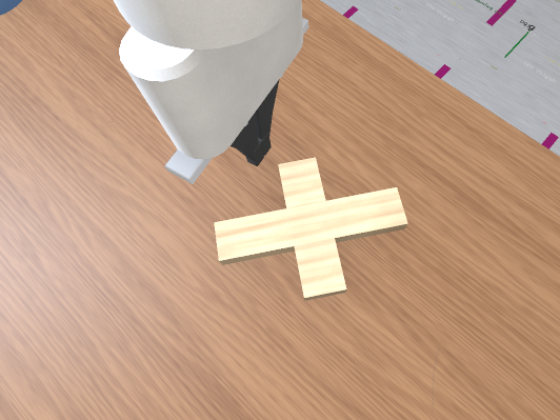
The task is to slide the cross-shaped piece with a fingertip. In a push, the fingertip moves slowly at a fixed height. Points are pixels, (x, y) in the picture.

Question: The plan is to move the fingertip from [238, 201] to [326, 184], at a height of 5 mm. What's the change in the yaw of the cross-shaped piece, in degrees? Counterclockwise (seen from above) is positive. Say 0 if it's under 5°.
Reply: -34
